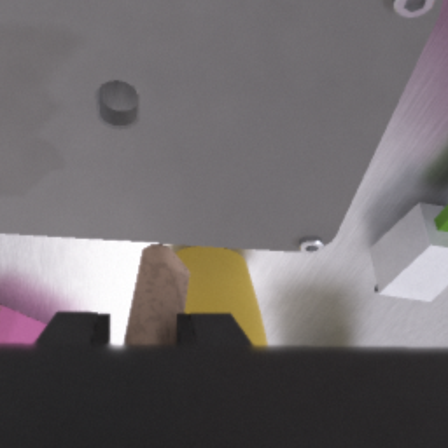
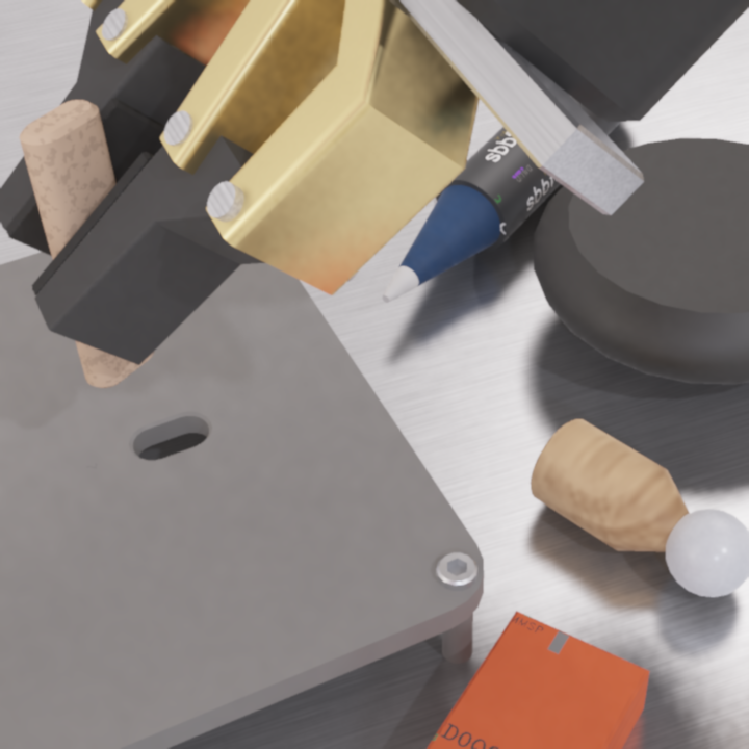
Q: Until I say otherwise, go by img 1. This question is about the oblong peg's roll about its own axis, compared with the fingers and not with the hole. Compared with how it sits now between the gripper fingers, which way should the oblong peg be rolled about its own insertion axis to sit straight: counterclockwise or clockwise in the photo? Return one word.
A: clockwise

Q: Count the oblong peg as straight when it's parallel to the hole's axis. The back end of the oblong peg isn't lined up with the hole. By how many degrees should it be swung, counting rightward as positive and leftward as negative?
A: +6°

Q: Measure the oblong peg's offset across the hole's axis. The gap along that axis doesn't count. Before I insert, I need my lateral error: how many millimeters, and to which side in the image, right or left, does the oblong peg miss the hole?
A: 12 mm, right

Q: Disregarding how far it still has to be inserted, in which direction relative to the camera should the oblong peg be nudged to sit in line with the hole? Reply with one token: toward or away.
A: toward

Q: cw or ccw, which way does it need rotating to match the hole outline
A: cw
